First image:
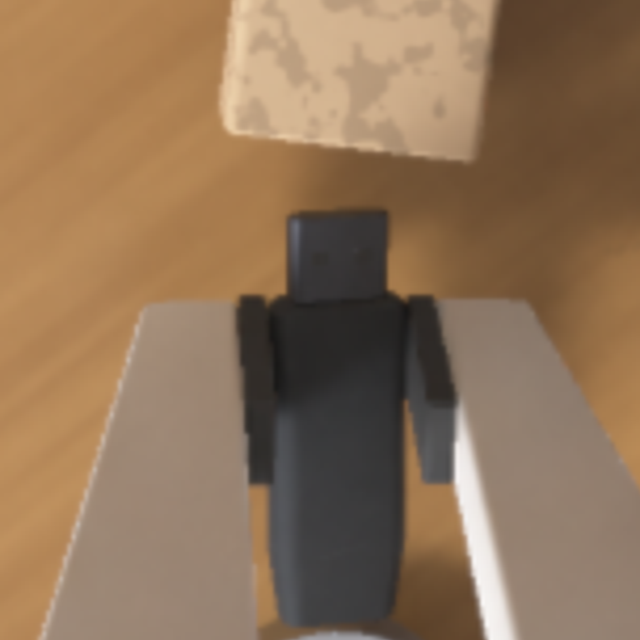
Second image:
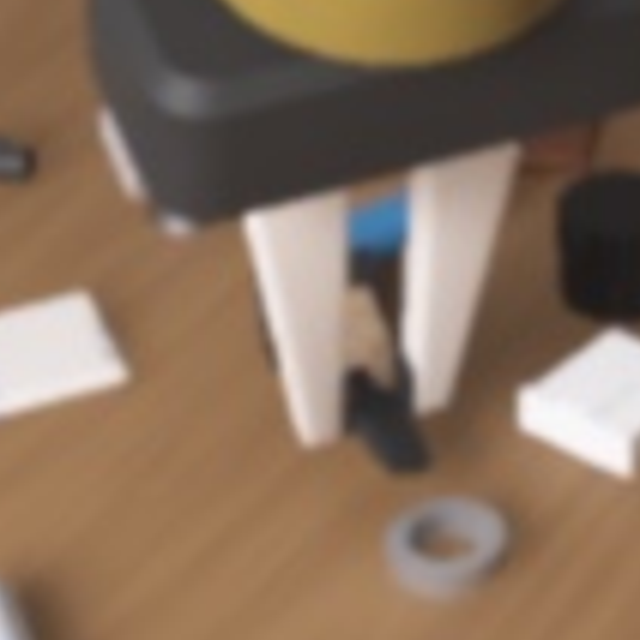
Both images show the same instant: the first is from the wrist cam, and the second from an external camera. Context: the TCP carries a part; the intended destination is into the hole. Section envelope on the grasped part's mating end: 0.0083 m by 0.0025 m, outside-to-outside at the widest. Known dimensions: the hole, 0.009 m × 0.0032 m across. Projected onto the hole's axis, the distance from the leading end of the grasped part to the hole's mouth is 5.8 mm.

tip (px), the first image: (337, 212)
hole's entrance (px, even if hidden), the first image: (344, 133)
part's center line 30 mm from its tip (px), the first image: (335, 579)
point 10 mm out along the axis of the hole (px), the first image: (328, 255)
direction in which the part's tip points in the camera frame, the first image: [0.00, -0.99, -0.12]
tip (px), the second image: (353, 377)
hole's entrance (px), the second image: (348, 374)
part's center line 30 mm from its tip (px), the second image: (405, 458)
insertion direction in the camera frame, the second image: [-0.29, -0.43, 0.86]
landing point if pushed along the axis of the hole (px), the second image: (346, 362)
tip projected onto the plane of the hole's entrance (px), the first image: (347, 140)
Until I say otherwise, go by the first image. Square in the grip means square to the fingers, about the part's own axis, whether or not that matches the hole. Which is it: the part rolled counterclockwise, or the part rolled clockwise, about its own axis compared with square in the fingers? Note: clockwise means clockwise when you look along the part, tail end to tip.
clockwise
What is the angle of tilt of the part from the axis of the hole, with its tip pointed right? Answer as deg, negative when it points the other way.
-7
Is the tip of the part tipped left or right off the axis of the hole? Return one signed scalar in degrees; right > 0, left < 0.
-7
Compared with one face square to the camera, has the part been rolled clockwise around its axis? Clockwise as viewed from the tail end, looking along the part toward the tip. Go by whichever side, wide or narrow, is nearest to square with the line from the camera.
yes
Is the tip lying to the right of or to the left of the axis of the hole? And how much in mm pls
right, 0.3 mm
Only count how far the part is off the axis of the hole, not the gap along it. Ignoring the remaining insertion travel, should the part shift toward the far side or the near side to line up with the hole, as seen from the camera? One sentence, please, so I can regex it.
It should shift toward the far side.
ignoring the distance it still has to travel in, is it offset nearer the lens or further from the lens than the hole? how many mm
nearer the lens, 3.2 mm
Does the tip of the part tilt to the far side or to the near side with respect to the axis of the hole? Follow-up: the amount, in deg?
near side, 2 degrees
